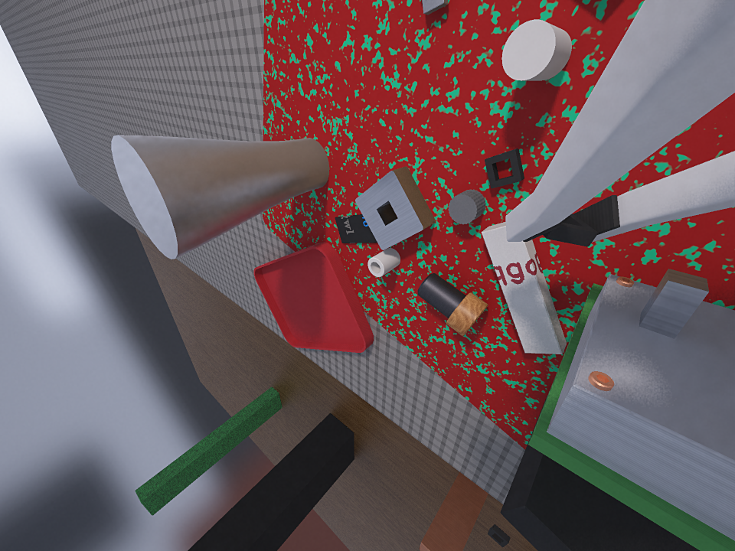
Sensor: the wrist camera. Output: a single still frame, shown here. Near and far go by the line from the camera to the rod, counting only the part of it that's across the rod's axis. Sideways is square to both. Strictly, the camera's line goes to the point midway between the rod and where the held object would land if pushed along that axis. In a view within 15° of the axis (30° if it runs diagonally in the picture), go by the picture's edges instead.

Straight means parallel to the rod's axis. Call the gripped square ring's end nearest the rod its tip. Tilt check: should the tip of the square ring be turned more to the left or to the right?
right
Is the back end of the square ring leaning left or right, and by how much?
Right, 9°
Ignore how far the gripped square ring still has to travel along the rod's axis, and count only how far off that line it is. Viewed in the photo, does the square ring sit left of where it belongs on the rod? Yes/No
Yes
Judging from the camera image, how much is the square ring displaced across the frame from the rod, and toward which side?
38.3 mm toward the left
